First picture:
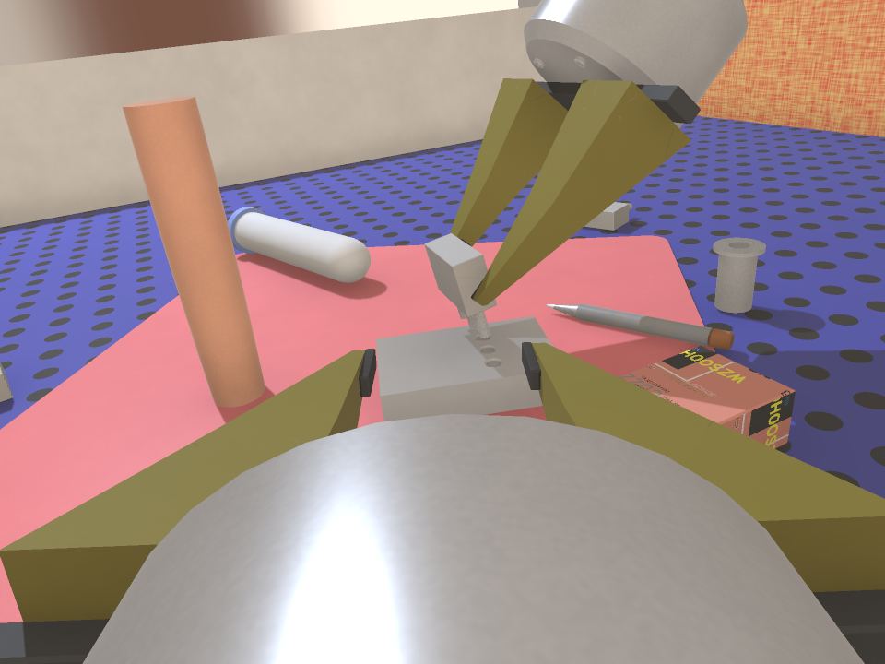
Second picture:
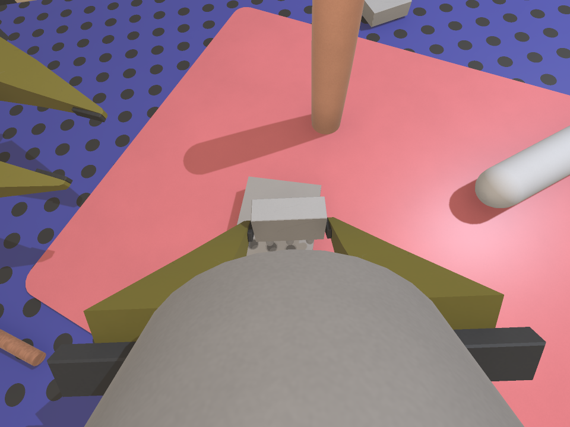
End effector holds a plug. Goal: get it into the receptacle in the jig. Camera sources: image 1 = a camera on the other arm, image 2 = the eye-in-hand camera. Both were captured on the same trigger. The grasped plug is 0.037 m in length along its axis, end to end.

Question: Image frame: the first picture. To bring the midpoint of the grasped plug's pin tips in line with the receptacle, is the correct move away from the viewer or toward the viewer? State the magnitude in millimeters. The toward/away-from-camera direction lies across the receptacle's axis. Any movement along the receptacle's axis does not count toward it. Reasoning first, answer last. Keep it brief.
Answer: The first picture: leading end at (475, 325), receptacle at (487, 349)
The second picture: leading end at (289, 241), receptacle at (271, 246)
Let g be the gap along the axis, d the offset away from the first picture's camera, and s the offset to the right in the first picture
s ≈ -4.6 mm
In the first picture it looks 10.5 mm out along the axis: 0.89 g + 0.46 d = 10.5
In the second picture it looks 11.2 mm across the axis (right is positive): 0.77 d - 0.64 s = 11.2
Solving: g = 6.3 mm, d = 10.7 mm
Answer: toward, 10.7 mm
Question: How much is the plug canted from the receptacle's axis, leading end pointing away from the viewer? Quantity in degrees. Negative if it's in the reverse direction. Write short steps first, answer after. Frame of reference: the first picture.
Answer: Leading end at (475, 325)
30 mm back along its center line: (456, 262)
If it were straight, that would be at (469, 259)
The difference has a component of 0.7 px toward the viewer
At about 0.83 px/mm, that's 0.7 / 0.83 = 0.8 mm
Its tail end leans asin(0.8 / 30) = 2° that way, so its leading end points away from the viewer
Answer: +2
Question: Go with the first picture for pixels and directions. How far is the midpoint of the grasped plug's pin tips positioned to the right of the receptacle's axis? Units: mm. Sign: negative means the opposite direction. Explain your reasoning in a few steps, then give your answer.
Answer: Leading end at (475, 325), receptacle at (487, 349)
Gap along the axis ≈ 6.3 mm
Pushed straight in, it lands at (476, 338)
Its miss has a component of 10.9 px to the left
Scale that way ≈ 2.35 px/mm
Offset = 10.9 / 2.35 = 4.6 mm
Answer: -4.6
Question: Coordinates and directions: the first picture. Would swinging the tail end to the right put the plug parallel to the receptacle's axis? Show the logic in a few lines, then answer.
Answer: Leading end at (475, 325)
30 mm back along its center line: (456, 262)
If it were straight, that would be at (469, 259)
The difference has a component of 13.3 px to the left
At about 2.44 px/mm, that's 13.3 / 2.44 = 5.5 mm
Its tail end leans asin(5.5 / 30) = 11° that way, so its leading end points to the right
Answer: yes
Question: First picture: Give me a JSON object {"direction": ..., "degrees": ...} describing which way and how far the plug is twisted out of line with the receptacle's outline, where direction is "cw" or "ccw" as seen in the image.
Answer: {"direction": "ccw", "degrees": 12}
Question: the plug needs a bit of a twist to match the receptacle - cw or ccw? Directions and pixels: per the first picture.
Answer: cw
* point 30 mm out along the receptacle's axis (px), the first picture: (482, 282)
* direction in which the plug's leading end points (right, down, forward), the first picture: [0.28, 0.85, 0.44]
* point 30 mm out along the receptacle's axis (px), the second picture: (265, 231)
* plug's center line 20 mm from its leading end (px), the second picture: (289, 224)
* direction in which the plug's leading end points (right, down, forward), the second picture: [0.03, 0.53, 0.84]
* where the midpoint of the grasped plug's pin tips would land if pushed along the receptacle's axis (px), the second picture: (290, 244)
